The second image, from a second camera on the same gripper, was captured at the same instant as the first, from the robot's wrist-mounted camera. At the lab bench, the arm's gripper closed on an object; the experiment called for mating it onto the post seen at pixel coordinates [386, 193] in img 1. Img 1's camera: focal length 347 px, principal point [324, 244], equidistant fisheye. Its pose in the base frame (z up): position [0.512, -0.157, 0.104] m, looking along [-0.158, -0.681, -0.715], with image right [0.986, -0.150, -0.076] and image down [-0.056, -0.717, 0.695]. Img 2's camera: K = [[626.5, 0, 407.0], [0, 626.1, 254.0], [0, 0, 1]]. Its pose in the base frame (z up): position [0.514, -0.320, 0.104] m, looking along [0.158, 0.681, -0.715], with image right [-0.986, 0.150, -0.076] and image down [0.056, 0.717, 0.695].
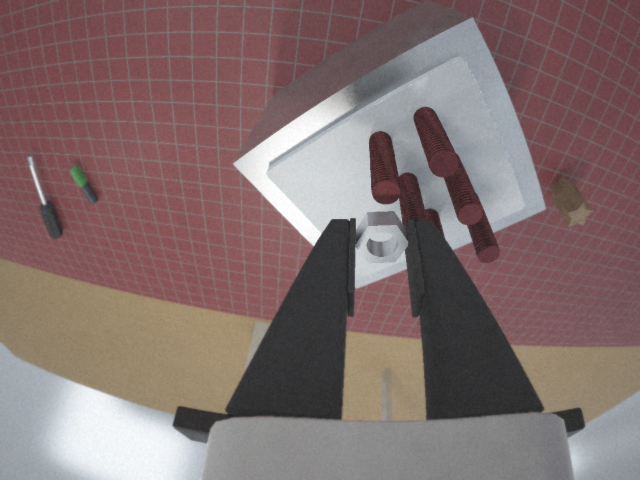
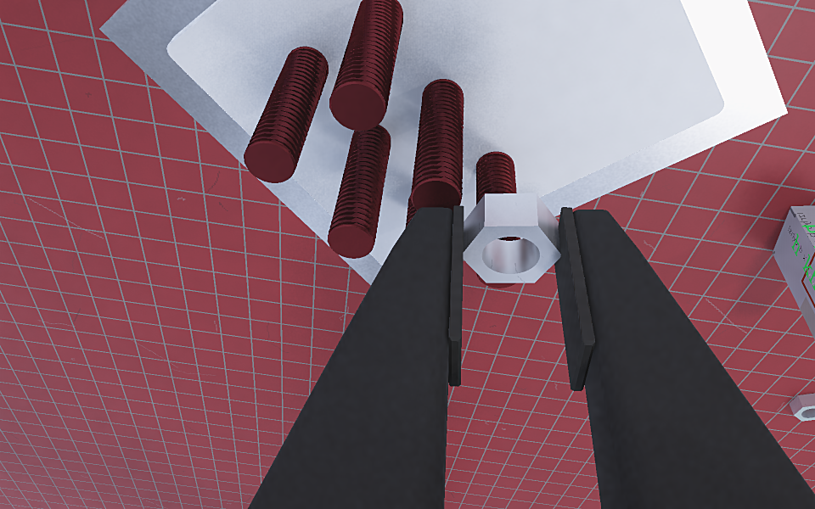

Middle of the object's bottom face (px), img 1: [380, 229]
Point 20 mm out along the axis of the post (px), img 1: [390, 234]
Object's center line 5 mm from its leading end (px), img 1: [381, 238]
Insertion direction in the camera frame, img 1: [0.08, -0.70, 0.71]
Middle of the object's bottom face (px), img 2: [510, 222]
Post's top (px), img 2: [499, 273]
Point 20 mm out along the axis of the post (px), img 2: [502, 349]
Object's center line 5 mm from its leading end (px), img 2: [510, 241]
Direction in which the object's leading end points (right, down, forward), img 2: [0.09, -0.76, 0.65]
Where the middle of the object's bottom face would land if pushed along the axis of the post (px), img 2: [509, 219]
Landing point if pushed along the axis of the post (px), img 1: [380, 228]

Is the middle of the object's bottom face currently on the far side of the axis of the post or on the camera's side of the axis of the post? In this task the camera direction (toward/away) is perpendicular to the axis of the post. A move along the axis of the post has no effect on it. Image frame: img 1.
Far side

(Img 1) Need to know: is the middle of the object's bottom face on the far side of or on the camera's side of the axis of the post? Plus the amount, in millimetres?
Far side, 14.9 mm

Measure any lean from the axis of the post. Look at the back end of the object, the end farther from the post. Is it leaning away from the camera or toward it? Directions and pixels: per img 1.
Toward it

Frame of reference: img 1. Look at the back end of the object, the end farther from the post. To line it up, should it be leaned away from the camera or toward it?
Away

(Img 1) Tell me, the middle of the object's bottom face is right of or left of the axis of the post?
Left

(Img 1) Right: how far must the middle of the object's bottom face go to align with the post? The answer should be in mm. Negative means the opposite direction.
3.0

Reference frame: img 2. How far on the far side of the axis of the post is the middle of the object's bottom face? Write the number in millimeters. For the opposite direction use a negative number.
-15.0

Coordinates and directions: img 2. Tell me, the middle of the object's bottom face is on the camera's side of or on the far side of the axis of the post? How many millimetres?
Camera's side, 15.0 mm
